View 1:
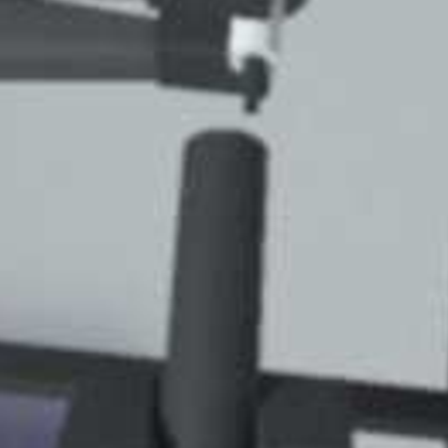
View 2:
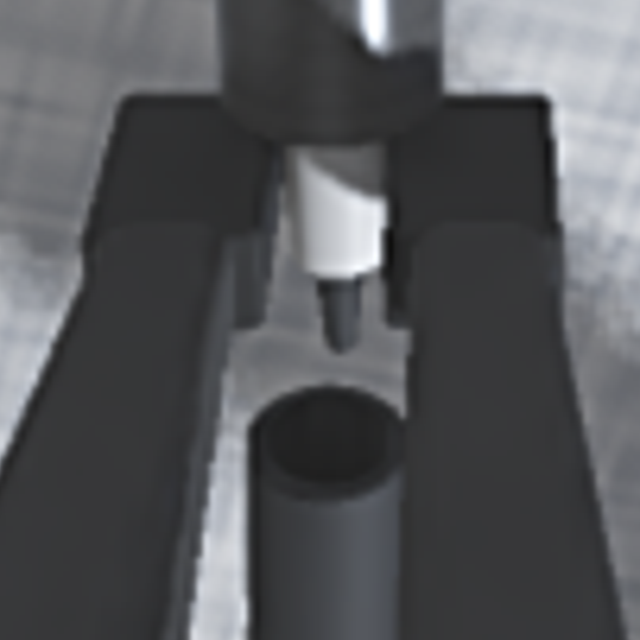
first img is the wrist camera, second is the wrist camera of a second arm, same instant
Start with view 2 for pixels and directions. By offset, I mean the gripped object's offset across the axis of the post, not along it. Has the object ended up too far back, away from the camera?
No

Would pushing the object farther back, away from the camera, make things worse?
No

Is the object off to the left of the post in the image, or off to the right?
It's off to the left.

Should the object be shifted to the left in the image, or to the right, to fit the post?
It should be shifted to the right.
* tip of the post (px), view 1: [251, 110]
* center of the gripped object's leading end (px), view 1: [226, 149]
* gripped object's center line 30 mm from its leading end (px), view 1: [212, 372]
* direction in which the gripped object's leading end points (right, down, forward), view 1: [0.03, -0.86, 0.50]
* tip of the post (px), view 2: [341, 343]
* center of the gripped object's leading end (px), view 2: [328, 438]
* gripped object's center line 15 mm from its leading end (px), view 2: [326, 604]
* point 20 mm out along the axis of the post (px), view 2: [348, 569]
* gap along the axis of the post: 5.6 mm
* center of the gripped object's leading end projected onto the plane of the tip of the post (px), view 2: [325, 372]
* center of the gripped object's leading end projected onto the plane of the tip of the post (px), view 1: [229, 113]
